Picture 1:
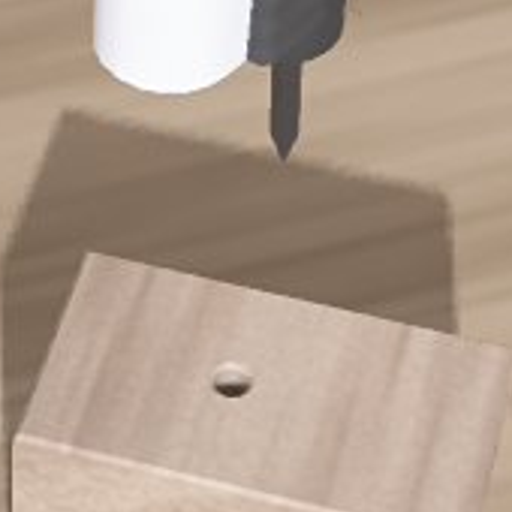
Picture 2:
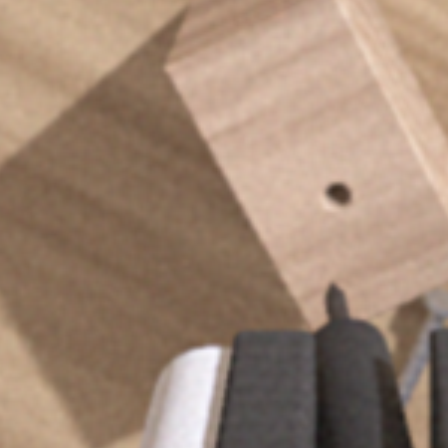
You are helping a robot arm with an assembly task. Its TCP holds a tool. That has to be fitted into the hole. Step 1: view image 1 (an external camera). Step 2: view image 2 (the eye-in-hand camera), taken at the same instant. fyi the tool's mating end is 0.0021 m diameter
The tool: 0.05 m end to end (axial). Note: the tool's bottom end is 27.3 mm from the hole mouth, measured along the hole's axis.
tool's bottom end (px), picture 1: (283, 160)
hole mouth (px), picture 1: (231, 380)
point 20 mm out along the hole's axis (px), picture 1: (250, 211)
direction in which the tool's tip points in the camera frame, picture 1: [0.07, 0.48, 0.88]
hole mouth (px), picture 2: (336, 197)
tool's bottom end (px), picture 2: (332, 283)
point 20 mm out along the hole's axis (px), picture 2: (333, 273)
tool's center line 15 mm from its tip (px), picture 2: (346, 360)
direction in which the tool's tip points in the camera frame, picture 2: [-0.11, -0.22, 0.97]
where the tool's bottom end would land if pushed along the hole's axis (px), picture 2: (336, 176)
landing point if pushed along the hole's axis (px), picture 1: (254, 396)

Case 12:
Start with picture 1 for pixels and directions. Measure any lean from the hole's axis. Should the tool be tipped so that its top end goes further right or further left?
right

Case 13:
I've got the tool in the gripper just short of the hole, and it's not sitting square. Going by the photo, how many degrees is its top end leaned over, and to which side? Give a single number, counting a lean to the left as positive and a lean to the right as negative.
3.5°

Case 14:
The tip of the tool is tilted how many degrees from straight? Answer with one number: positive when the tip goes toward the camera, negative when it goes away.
-4.8°

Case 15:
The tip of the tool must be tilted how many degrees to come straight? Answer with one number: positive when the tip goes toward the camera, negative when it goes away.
+4.8°

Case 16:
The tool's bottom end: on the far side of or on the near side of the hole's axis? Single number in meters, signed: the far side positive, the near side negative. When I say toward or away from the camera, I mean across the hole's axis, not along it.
-0.0014
